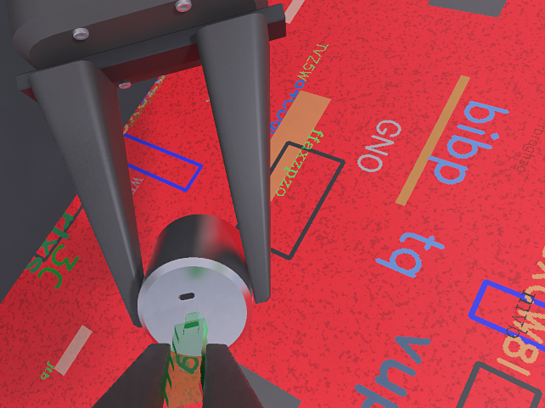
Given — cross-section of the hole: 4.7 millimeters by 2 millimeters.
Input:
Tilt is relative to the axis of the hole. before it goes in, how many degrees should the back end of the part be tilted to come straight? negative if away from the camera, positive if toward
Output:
-8°
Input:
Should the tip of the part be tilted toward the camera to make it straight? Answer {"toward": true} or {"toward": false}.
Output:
{"toward": true}
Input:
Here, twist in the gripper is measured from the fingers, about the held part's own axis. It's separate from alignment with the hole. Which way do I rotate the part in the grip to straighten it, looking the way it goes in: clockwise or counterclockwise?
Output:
clockwise
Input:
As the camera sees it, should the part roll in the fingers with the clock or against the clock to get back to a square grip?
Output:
with the clock
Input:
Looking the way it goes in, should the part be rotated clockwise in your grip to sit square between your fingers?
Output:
Yes
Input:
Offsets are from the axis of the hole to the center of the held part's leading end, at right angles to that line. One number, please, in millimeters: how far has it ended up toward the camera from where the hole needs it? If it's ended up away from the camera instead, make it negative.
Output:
+0.9 mm
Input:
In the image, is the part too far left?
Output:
No
